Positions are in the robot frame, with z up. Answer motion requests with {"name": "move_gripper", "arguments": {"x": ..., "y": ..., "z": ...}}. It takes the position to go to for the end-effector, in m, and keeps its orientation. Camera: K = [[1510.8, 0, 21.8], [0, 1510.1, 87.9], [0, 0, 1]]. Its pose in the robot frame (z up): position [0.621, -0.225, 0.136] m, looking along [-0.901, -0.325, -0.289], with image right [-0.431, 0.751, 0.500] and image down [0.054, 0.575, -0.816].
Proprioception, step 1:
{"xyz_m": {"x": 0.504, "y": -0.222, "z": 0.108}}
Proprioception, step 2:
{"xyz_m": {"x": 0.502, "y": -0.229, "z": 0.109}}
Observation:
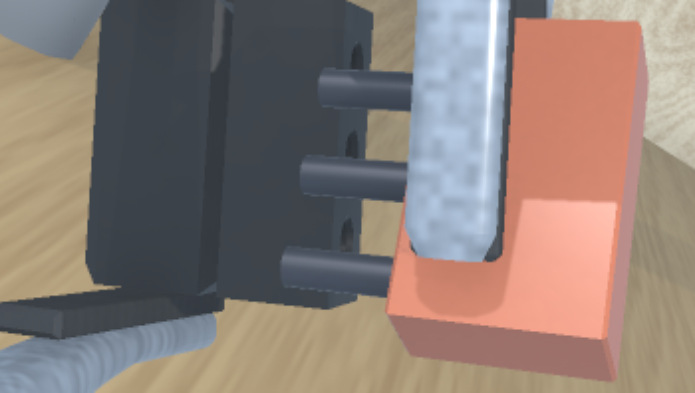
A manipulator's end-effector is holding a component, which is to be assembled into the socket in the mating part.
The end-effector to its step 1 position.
{"name": "move_gripper", "arguments": {"x": 0.504, "y": -0.222, "z": 0.108}}
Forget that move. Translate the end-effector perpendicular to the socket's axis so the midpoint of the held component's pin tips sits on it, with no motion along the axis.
{"name": "move_gripper", "arguments": {"x": 0.484, "y": -0.229, "z": 0.109}}
